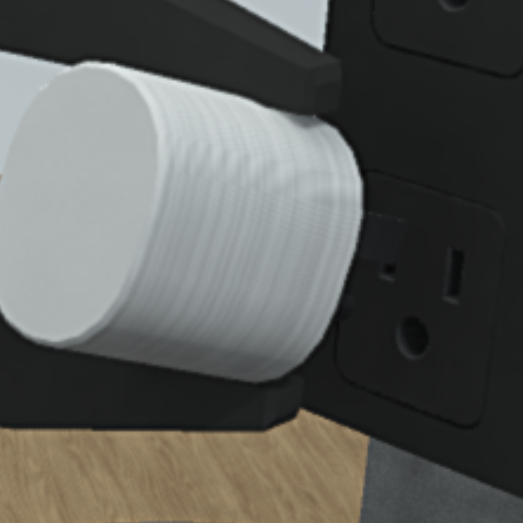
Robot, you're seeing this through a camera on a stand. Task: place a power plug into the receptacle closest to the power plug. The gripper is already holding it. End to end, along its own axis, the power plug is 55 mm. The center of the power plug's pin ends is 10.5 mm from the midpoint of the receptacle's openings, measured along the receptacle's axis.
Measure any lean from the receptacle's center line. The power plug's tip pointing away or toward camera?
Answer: away

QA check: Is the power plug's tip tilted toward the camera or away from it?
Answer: The tip is tilted 4° away from the camera.

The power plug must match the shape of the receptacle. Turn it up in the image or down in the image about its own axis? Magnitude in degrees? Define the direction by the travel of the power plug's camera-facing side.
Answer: up, 1°

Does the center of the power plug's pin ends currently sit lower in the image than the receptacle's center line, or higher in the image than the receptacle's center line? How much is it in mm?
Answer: higher, 6.0 mm

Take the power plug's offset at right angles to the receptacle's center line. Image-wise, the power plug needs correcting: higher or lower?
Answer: Lower

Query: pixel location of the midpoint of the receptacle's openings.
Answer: (416, 298)

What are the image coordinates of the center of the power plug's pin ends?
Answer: (356, 265)

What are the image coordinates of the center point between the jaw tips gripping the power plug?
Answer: (308, 250)

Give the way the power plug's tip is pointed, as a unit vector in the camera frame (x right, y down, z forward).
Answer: [0.80, 0.13, 0.58]

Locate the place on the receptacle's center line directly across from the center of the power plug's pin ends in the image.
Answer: (364, 306)

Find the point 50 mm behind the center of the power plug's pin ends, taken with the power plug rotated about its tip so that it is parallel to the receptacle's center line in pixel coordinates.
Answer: (84, 305)

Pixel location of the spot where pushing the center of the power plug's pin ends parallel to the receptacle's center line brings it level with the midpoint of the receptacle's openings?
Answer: (409, 257)

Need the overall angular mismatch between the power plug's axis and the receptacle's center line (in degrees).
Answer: 15°
